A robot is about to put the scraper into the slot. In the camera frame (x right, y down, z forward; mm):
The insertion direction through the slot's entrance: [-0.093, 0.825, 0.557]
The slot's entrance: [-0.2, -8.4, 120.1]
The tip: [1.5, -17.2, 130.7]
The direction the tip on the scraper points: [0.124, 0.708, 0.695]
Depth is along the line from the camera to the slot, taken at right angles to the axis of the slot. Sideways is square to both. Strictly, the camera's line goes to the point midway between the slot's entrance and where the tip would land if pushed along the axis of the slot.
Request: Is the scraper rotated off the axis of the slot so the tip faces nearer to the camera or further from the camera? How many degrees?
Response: 11° further
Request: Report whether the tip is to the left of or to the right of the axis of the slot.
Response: right
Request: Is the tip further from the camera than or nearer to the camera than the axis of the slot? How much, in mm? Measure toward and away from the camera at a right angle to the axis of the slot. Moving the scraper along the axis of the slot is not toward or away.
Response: 13.7 mm further
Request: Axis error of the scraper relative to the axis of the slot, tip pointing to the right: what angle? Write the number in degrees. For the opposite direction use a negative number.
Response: 12
